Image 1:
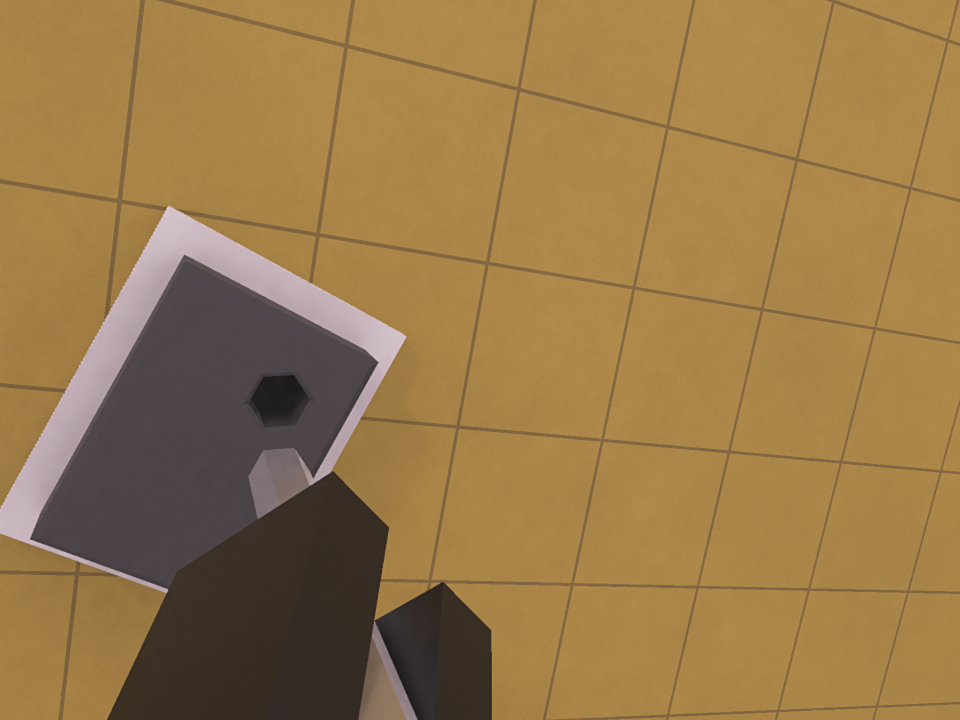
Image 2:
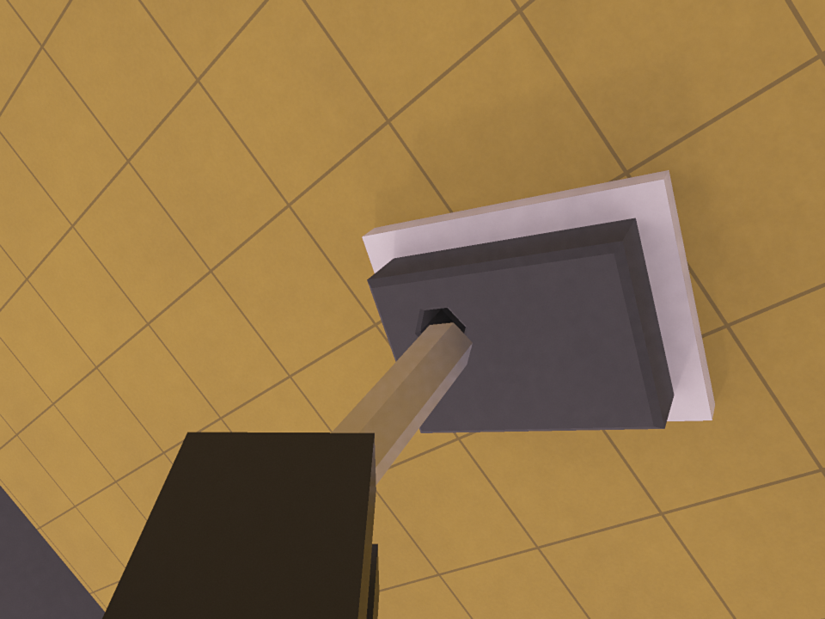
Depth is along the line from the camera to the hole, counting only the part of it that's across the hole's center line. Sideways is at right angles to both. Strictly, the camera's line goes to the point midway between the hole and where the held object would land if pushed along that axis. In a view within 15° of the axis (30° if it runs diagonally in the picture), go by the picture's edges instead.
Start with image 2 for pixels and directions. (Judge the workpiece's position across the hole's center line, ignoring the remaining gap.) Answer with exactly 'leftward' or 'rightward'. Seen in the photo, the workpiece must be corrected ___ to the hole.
leftward

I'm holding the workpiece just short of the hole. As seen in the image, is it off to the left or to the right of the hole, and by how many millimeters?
To the right, 2.3 mm

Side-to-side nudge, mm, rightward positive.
-2.3 mm

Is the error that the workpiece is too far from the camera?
No

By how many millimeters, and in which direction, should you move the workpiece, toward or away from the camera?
7.0 mm away from the camera

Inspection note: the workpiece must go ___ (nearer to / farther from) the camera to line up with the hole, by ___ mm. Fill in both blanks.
Farther from, 7.0 mm
